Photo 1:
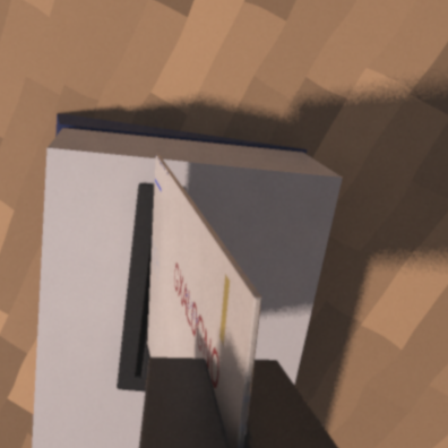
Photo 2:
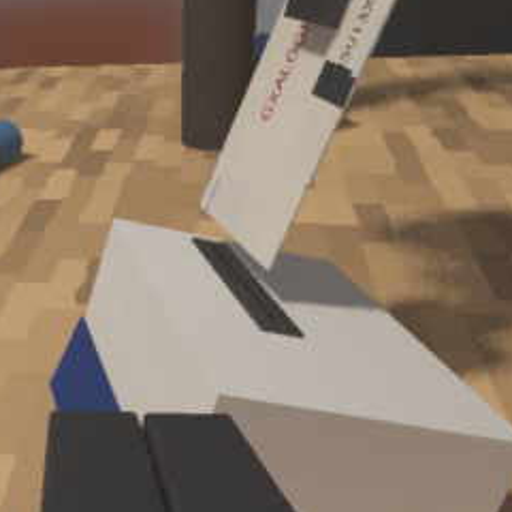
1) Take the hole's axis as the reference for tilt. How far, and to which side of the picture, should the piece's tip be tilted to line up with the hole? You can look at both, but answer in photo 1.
5° to the right
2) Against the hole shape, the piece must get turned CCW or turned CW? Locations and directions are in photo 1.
CW
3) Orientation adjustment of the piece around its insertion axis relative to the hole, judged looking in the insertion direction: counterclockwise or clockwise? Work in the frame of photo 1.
clockwise
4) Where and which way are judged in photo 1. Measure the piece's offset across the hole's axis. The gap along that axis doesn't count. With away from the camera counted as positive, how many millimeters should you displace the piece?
16 mm
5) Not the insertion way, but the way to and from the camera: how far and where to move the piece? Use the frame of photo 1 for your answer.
16 mm farther from the camera
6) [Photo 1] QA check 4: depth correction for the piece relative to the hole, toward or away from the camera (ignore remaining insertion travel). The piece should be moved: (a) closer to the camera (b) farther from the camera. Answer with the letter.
b
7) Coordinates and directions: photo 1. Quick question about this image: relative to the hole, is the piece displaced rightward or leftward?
It's displaced rightward.
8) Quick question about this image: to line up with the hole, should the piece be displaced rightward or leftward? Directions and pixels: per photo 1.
It should be displaced leftward.
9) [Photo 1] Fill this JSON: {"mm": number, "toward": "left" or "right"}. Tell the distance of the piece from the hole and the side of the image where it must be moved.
{"mm": 2, "toward": "left"}
